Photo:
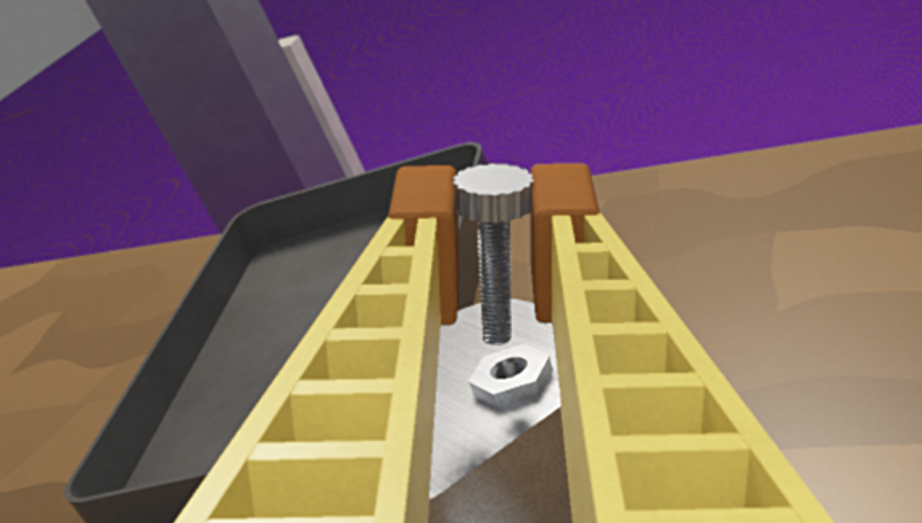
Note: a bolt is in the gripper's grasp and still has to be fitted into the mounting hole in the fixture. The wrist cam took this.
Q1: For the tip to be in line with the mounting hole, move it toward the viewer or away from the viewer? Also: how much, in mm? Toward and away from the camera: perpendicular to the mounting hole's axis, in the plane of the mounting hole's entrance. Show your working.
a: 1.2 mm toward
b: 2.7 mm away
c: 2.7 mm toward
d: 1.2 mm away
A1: Tip at [496, 338], mounting hole at [508, 367]
Gap along the axis ≈ 7.5 mm
Pushed straight in, it lands at [509, 376]
Its miss has a component of 8.5 px toward the viewer
Scale that way ≈ 3.17 px/mm
Offset = 8.5 / 3.17 = 2.7 mm
=> b
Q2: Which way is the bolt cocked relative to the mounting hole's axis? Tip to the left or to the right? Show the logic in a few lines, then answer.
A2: Tip at [496, 338]
20 mm back along its center line: [494, 225]
If it were straight, that would be at [460, 229]
The difference has a component of 33.1 px to the right
At about 6.53 px/mm, that's 33.1 / 6.53 = 5.1 mm
Its back end leans asin(5.1 / 20) = 15° that way, so its tip points to the left
=> left
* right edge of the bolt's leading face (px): [511, 337]
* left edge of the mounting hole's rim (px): [493, 372]
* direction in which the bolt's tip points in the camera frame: [0.01, 0.91, 0.42]
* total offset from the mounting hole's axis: 2.7 mm
